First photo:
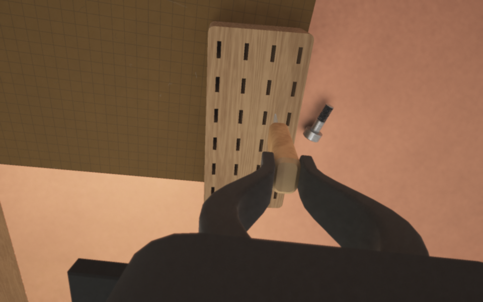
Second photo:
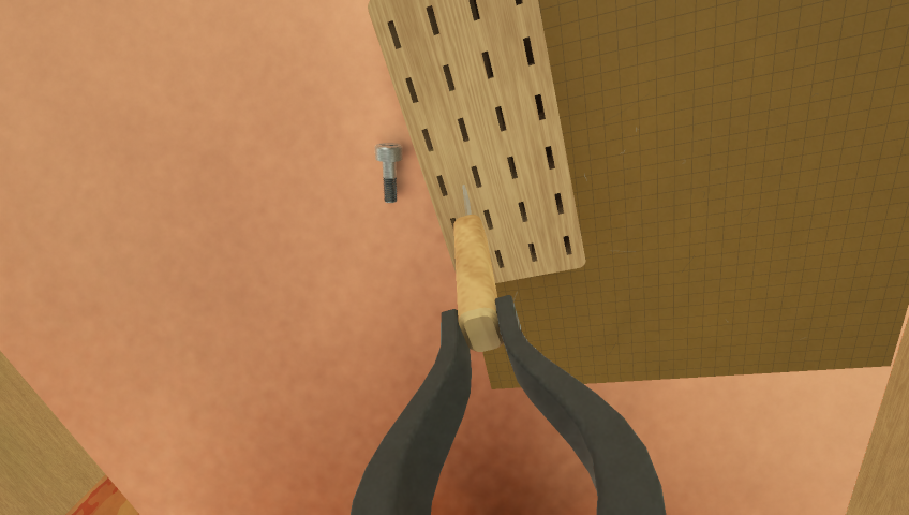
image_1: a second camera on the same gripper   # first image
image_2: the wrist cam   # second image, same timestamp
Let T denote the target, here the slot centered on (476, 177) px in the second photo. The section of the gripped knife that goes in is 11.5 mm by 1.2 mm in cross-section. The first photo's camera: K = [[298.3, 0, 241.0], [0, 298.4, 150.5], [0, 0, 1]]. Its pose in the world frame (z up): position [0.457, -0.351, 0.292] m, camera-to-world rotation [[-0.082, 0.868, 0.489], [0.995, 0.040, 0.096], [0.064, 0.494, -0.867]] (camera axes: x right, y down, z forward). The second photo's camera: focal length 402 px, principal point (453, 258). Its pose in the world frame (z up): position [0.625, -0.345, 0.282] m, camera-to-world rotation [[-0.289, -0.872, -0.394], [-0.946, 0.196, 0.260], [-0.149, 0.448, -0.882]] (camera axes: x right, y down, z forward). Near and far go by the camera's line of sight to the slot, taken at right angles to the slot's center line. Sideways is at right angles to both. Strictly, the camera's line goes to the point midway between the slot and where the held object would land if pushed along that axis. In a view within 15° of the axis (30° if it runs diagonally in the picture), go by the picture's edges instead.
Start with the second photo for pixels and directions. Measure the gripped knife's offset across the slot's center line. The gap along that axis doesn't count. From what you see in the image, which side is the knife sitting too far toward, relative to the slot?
The left
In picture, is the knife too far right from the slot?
No
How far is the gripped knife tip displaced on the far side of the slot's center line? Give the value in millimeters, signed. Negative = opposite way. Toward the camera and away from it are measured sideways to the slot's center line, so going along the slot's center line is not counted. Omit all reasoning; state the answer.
7
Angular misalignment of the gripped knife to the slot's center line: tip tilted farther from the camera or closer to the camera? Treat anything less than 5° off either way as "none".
none
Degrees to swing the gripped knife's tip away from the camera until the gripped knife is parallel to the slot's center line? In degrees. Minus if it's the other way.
3
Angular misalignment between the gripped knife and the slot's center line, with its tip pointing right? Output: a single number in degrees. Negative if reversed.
-11
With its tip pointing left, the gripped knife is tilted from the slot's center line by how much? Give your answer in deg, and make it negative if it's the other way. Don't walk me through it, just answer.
11
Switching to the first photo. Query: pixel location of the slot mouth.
(264, 118)
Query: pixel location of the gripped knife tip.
(274, 117)
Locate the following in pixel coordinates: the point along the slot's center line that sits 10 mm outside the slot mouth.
(266, 122)
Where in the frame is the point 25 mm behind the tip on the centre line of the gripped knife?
(275, 125)
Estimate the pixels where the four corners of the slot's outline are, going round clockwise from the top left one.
(263, 111), (267, 111), (265, 124), (262, 124)
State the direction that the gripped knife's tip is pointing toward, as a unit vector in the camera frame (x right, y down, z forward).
[0.05, -0.34, 0.94]
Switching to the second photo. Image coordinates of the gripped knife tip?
(465, 188)
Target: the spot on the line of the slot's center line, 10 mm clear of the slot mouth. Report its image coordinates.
(474, 181)
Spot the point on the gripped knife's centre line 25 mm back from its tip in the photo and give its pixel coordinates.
(467, 205)
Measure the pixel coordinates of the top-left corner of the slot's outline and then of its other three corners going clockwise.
(470, 167), (476, 165), (482, 186), (476, 188)
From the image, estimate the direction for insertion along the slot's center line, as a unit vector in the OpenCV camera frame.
[0.15, -0.45, 0.88]
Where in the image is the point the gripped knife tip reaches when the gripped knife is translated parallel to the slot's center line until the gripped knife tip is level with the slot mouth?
(466, 185)
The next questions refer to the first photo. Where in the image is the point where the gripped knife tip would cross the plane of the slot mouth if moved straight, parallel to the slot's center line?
(273, 115)
